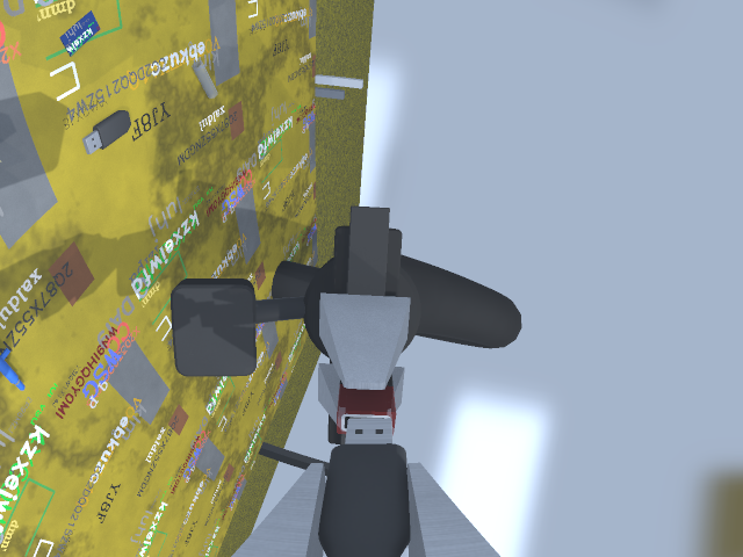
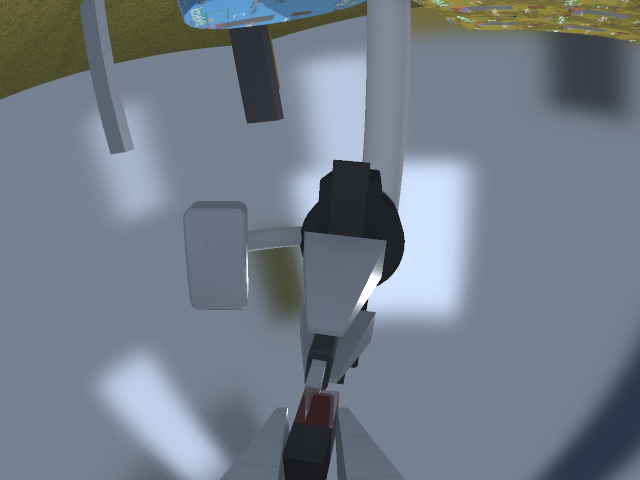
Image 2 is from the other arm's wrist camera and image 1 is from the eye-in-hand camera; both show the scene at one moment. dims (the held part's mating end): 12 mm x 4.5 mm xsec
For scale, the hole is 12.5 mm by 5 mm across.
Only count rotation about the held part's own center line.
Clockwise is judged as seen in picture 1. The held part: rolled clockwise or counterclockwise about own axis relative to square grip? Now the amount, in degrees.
3 degrees counterclockwise
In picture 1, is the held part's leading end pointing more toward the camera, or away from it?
away
